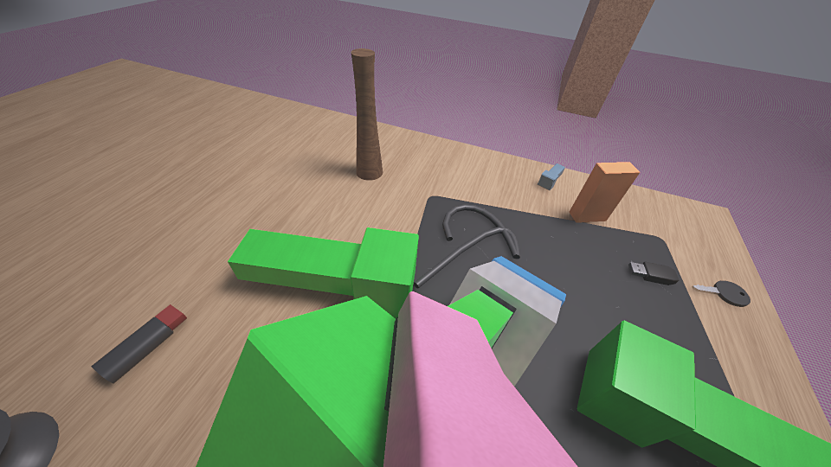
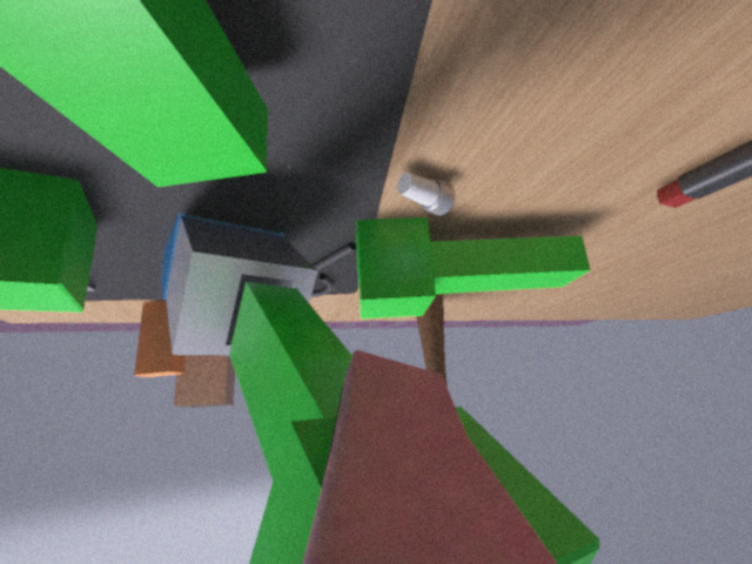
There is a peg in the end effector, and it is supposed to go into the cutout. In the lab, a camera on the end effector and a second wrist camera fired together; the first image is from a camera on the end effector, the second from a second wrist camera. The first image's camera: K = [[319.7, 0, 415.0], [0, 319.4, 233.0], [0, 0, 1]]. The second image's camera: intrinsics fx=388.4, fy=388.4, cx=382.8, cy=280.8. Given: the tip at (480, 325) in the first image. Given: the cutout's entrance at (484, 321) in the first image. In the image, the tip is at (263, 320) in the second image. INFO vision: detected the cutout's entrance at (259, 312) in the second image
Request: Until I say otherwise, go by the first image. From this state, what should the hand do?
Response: It's lined up and straight, so push it straight in.
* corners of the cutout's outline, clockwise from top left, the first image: (481, 285), (516, 308), (486, 357), (454, 333)
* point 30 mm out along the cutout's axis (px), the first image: (468, 335)
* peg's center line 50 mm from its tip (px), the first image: (448, 354)
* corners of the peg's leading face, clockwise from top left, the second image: (246, 282), (296, 288), (278, 355), (229, 354)
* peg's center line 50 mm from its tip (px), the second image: (298, 384)
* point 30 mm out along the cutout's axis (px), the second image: (276, 343)
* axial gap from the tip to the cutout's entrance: 9.1 mm
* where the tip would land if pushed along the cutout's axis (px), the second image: (258, 312)
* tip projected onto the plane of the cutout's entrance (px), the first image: (484, 321)
